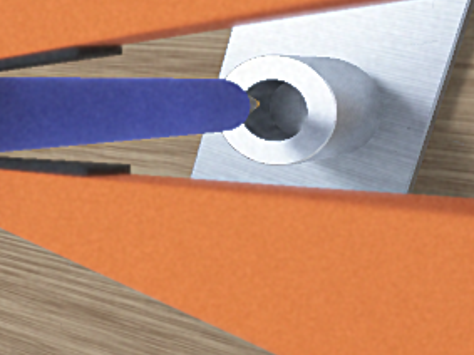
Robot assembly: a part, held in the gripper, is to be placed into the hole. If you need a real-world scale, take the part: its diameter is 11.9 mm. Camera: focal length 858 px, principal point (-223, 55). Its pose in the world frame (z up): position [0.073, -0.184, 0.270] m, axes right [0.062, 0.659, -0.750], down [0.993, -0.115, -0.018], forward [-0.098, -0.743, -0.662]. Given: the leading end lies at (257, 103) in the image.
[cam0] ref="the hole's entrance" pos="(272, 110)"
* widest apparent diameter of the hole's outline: 69 px
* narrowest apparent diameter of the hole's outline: 62 px
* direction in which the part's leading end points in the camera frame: [0.75, 0.02, 0.66]
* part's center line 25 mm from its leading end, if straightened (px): (214, 105)
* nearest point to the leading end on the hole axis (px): (268, 110)
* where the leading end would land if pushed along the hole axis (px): (261, 103)

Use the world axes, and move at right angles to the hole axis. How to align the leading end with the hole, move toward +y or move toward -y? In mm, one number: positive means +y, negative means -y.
2

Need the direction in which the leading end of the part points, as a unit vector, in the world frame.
[0.00, 0.00, -1.00]

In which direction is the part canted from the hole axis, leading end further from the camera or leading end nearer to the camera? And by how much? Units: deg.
0°

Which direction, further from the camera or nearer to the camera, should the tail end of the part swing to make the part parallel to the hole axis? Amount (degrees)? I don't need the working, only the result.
0°

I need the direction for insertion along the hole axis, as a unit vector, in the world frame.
[0.00, 0.00, -1.00]

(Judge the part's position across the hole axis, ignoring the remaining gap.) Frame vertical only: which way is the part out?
Toward the top

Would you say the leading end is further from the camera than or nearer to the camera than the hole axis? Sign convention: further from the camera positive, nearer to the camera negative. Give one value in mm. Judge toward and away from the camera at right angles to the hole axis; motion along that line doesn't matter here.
2

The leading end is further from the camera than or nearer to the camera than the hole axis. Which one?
further
